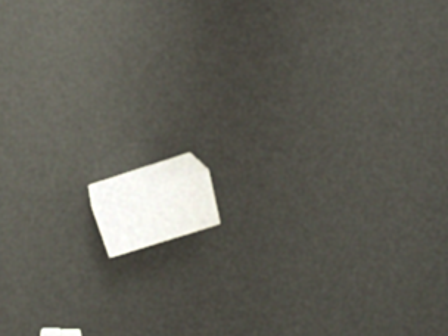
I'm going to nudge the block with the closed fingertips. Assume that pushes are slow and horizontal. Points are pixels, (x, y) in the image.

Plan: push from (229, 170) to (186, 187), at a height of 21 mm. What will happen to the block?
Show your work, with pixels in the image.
In the image, it goes mostly left.
The center of mass is at (150, 203).
The push's line passes through the center of mass.
Pushing left, through the center of mass, slides it with almost no turn.
Answer: It slides along with almost no turn.
